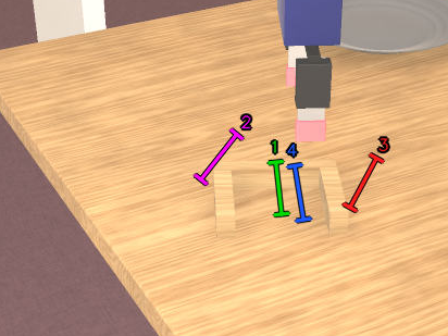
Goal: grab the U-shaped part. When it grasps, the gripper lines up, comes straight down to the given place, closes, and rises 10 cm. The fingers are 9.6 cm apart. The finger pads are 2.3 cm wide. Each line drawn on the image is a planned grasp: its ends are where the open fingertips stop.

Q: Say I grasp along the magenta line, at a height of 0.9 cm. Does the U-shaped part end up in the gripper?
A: No.
